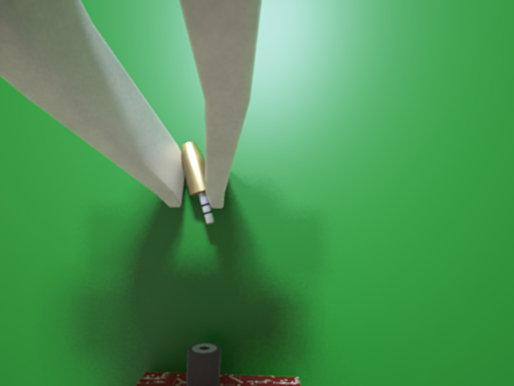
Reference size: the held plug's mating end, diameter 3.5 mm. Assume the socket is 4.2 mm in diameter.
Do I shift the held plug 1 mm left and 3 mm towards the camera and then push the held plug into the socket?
No. Swing the held plug's back end 18° right and 3° towards the camera, pivoting on its tip. Then make that move, and slide it straight in.
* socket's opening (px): (204, 348)
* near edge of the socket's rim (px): (204, 350)
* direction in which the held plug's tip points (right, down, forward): [0.28, 0.96, -0.08]
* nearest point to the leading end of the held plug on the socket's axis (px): (209, 223)
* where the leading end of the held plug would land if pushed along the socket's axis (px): (206, 345)
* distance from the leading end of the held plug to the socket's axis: 3 mm
